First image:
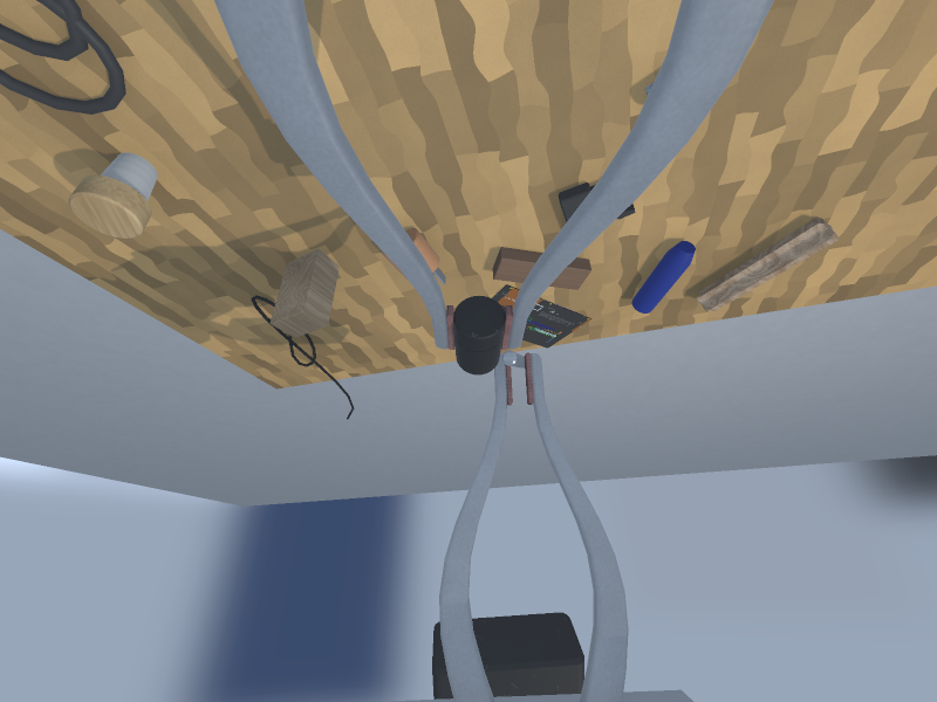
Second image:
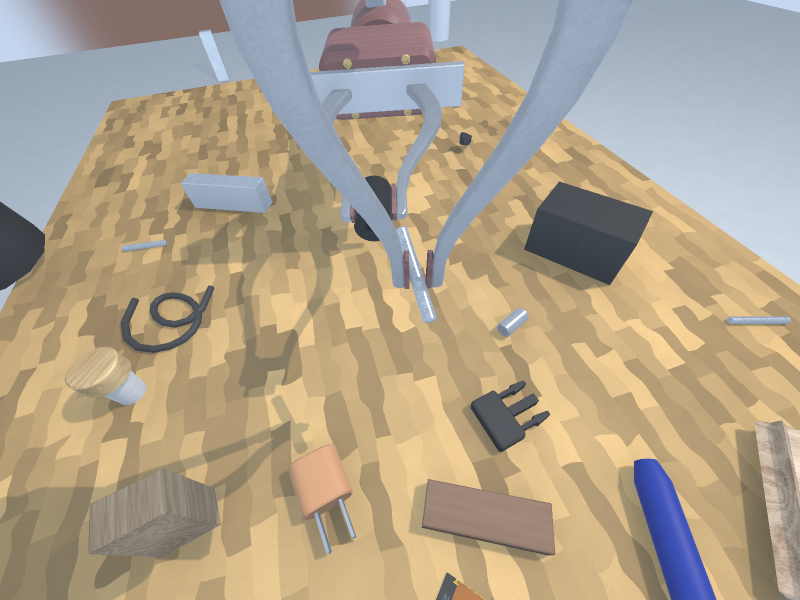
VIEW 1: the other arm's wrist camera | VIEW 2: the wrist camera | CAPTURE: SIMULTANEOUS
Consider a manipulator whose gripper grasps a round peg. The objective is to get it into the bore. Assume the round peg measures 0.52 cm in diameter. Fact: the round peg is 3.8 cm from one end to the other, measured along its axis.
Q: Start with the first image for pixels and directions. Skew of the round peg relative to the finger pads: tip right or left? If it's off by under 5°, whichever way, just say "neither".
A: left
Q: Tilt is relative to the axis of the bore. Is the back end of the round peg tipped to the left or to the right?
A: right
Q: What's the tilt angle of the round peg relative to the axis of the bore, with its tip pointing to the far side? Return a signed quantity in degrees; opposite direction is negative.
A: -26
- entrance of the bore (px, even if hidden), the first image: [477, 355]
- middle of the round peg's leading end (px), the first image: [509, 357]
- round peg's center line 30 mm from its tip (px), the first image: [520, 361]
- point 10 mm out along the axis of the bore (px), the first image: [477, 368]
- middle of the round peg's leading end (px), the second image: [400, 228]
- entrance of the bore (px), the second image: [373, 227]
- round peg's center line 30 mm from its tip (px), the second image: [424, 301]
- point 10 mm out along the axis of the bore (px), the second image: [372, 245]
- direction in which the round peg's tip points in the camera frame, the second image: [-0.29, -0.93, 0.21]
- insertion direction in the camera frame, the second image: [-0.02, -0.80, 0.60]
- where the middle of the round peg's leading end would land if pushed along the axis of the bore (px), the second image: [400, 225]
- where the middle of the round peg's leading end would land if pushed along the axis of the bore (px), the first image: [509, 355]
